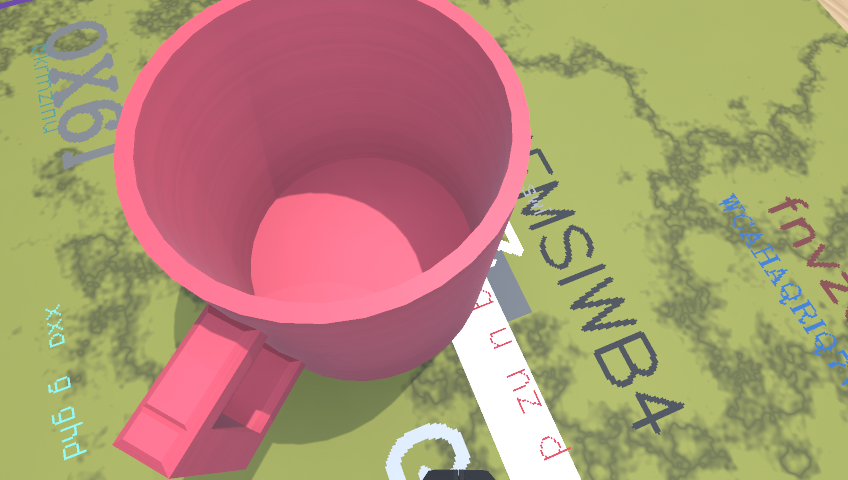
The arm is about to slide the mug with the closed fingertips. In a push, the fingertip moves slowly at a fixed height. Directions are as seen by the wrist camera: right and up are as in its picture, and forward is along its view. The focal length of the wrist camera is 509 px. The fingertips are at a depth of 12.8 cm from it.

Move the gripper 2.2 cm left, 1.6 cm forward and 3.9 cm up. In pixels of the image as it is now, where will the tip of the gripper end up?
(375, 311)

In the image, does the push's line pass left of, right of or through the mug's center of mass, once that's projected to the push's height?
Through it

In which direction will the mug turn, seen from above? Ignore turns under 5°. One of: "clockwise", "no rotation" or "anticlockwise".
no rotation
